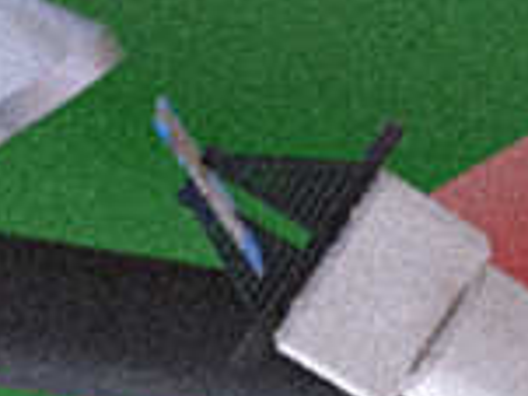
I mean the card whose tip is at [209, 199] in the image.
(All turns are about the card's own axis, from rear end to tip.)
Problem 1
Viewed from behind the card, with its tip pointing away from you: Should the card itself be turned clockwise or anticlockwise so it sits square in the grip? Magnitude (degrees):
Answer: clockwise, 24°
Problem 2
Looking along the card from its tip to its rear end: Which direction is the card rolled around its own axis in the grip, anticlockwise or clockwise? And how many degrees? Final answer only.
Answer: clockwise, 24°
